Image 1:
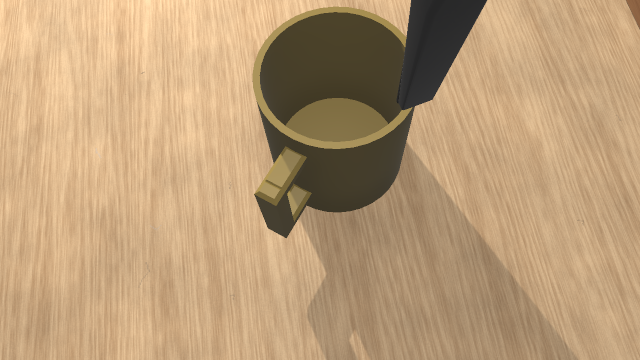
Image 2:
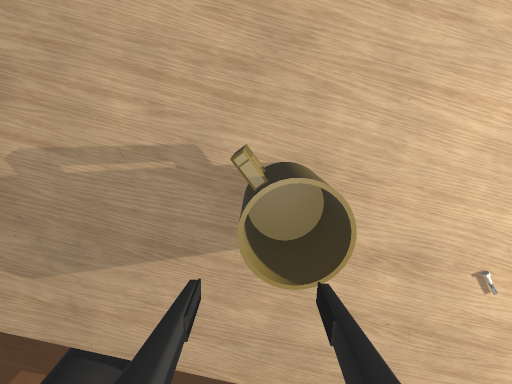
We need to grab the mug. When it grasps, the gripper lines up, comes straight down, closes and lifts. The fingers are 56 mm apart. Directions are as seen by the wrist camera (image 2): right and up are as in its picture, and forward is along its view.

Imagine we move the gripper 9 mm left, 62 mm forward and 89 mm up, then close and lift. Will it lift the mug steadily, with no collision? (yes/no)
no

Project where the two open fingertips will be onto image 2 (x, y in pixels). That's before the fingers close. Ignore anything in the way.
[205, 132] and [285, 134]

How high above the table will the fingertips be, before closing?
62 mm

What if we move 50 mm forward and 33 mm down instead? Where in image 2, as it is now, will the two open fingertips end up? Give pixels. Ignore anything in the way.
[215, 312] and [300, 315]

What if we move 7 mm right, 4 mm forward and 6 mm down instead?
[217, 297] and [329, 301]
